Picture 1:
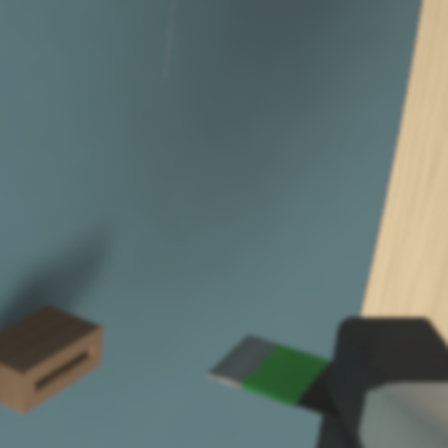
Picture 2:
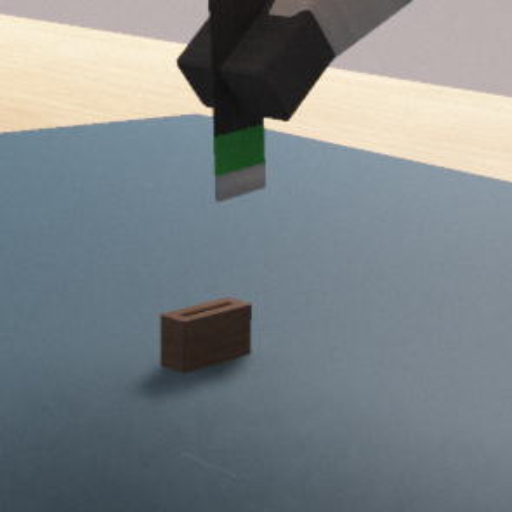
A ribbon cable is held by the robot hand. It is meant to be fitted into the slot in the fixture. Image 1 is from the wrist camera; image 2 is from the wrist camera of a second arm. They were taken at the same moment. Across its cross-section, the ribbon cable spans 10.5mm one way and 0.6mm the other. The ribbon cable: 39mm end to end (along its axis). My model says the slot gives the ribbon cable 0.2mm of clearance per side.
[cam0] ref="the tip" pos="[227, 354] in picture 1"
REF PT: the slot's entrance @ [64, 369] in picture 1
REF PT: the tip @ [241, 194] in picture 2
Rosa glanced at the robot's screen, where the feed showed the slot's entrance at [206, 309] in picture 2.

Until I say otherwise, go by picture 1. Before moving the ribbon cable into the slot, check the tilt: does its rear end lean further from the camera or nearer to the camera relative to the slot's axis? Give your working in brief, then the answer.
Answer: If it were straight, the ribbon cable would be seen about 67° from end-on
It's seen about 71° from end-on
Its rear end leans 71 - 67 = 4° further from the camera, so its tip points nearer to the camera
Final answer: further
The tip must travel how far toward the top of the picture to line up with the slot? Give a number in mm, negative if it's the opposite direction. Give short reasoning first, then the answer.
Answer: Tip at [227, 354], slot at [64, 369]
Gap along the axis ≈ 20.5 mm
Pushed straight in, it lands at [77, 296]
Its miss has a component of 72.0 px toward the top of the picture
Scale that way ≈ 8.39 px/mm
Offset = 72.0 / 8.39 = 8.6 mm
Final answer: -8.6
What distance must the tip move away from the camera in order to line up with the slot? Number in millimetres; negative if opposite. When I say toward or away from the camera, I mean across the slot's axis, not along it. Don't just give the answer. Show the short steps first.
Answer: Picture 1: tip at [227, 354], slot at [64, 369]
Picture 2: tip at [241, 194], slot at [206, 309]
Let g be the gap along the axis, d the offset away from picture 1's camera, and s the offset downward in picture 1
s ≈ -8.6 mm
In picture 1 it looks 15.6 mm out along the axis: 0.86 g + 0.51 d + 0.02 s = 15.6
In picture 2 it looks 5.1 mm across the axis (right is positive): -0.98 d - 0.18 s = 5.1
Solving: g = 20.5 mm, d = -3.6 mm
Final answer: 3.6
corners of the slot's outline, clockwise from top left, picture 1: [36, 383], [92, 348], [91, 356], [36, 391]
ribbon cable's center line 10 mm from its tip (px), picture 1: [312, 382]
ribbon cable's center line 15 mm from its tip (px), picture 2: [237, 97]
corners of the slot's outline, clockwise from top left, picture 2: [180, 314], [227, 302], [232, 303], [184, 316]
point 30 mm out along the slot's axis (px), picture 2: [208, 124]
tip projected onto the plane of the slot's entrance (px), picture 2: [239, 322]
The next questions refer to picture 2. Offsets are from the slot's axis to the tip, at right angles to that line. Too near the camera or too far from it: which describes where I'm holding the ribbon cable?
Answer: Too near the camera.
